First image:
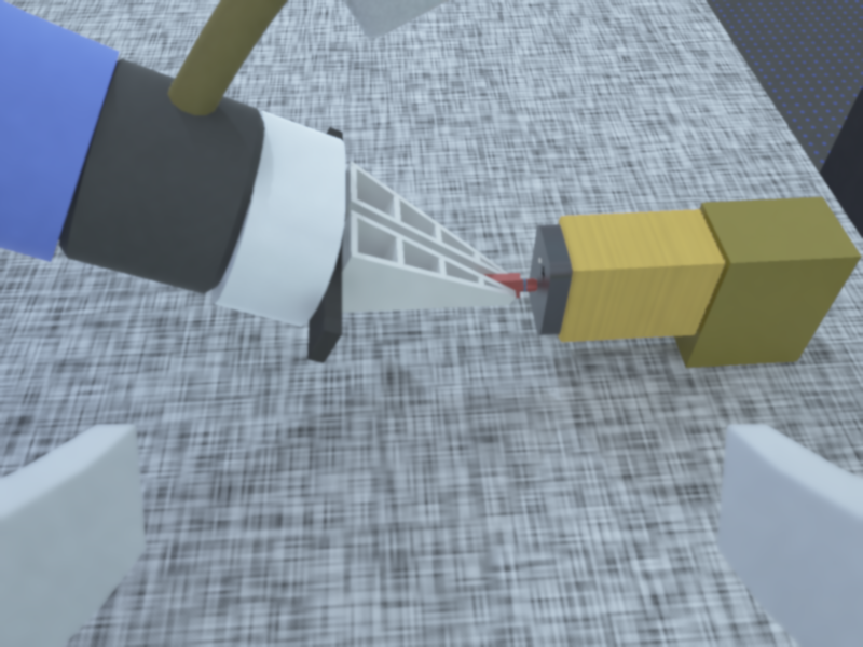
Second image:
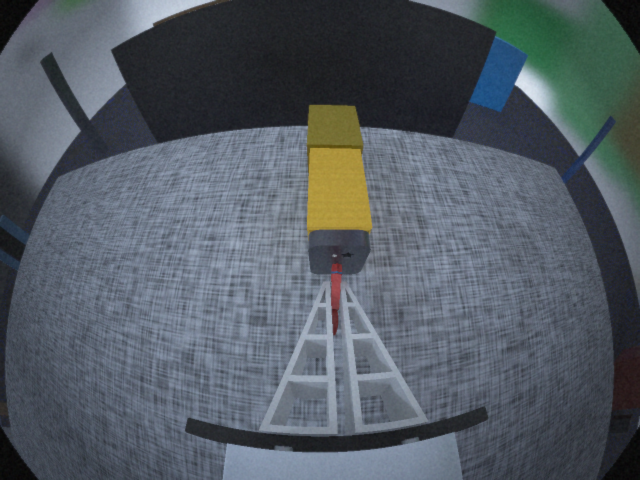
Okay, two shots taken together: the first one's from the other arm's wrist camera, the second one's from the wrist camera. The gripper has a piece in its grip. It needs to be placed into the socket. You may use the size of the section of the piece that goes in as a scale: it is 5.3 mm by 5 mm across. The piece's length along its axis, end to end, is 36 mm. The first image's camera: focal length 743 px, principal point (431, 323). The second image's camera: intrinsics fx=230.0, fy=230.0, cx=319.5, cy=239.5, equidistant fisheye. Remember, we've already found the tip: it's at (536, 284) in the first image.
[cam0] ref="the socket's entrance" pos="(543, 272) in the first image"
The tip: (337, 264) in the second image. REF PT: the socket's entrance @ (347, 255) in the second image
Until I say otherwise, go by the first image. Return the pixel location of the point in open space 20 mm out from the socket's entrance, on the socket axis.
(490, 274)

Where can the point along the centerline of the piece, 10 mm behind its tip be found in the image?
(511, 285)

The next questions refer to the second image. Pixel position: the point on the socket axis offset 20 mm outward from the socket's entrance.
(349, 296)

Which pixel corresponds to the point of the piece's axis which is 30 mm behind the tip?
(333, 323)

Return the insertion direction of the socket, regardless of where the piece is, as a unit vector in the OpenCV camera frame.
[0.00, -0.89, 0.46]

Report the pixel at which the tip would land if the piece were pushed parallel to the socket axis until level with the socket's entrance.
(337, 263)

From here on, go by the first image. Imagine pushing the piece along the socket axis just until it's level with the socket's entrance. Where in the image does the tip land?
(537, 284)

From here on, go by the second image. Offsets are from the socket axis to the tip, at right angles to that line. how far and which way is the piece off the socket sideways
5 mm left

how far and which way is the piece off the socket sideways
5 mm left

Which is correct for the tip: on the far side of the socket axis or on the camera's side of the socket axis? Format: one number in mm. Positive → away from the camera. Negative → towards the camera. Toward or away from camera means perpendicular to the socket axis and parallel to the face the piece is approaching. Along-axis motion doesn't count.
11

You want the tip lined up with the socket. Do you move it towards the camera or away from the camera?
towards

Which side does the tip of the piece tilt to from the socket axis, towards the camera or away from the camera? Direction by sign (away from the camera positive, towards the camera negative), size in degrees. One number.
-4

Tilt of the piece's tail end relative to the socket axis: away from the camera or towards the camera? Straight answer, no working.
away
